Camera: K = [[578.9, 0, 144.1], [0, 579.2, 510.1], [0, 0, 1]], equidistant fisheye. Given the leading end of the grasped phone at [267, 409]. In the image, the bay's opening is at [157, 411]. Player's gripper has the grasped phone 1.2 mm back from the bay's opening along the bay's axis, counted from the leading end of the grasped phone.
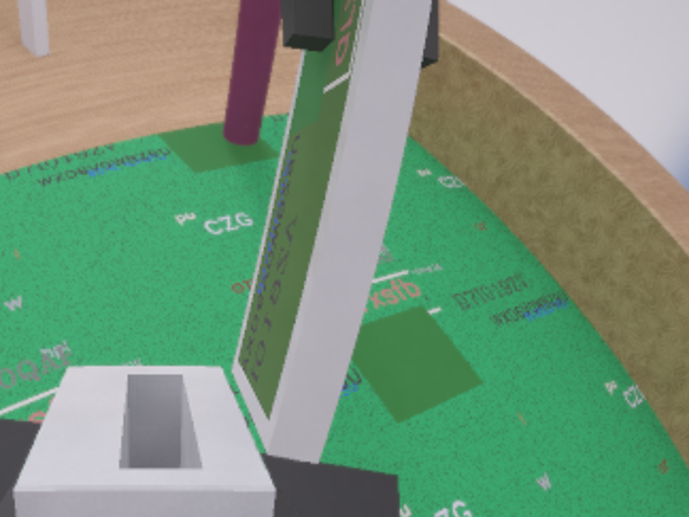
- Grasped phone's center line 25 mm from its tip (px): [293, 309]
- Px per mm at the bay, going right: 4.2
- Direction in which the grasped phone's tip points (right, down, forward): [-0.17, 0.86, 0.49]
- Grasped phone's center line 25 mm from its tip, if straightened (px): [274, 307]

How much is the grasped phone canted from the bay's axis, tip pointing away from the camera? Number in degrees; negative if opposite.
-1

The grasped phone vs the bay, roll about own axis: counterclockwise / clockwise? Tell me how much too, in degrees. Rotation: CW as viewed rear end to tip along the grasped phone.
1 degree clockwise

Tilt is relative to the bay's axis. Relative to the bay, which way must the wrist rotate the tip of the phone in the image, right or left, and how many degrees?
Right, 10 degrees
